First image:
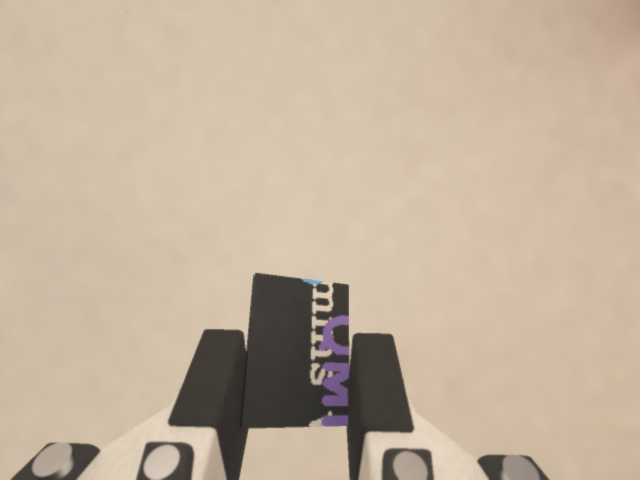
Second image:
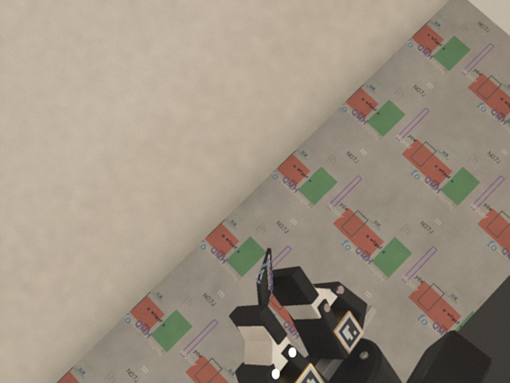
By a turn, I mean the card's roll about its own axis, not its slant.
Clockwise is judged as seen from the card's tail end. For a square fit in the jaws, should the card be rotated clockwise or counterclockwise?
Counterclockwise
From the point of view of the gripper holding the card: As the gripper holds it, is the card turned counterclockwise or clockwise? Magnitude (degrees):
Clockwise, 22°
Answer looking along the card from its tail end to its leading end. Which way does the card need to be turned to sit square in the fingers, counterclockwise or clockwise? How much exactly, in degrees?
Counterclockwise, 22°
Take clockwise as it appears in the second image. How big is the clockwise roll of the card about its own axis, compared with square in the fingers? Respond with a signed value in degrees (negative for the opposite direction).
-22
